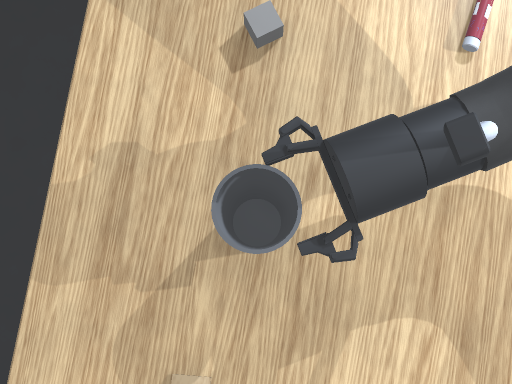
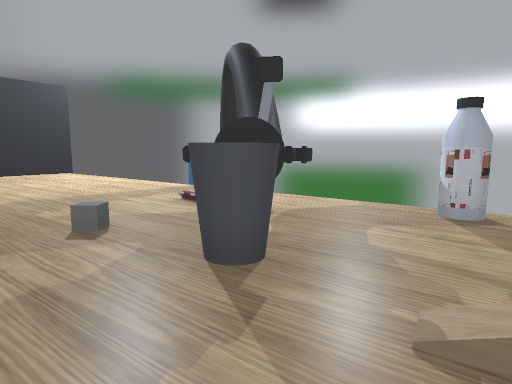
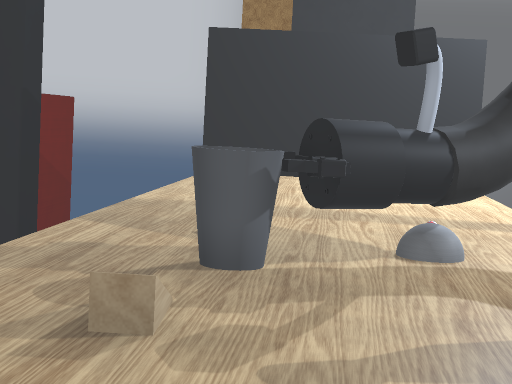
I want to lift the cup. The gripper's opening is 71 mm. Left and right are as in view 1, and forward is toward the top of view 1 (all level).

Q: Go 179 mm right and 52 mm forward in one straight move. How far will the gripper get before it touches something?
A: All the way
